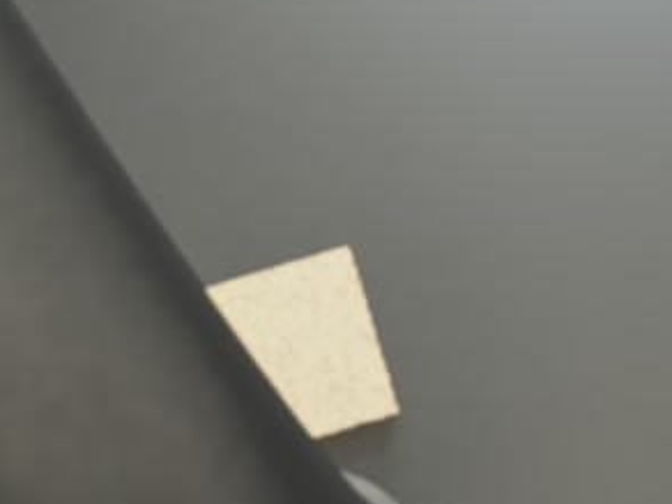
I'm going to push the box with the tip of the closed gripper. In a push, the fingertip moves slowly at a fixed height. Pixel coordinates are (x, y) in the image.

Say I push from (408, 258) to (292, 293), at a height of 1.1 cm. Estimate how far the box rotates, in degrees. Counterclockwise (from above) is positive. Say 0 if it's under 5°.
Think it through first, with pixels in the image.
In the image, it goes mostly left.
The center of mass is at (294, 354).
The push's line passes above the center of mass.
Pushing left, above the center of mass, turns it counterclockwise.
Answer: 31
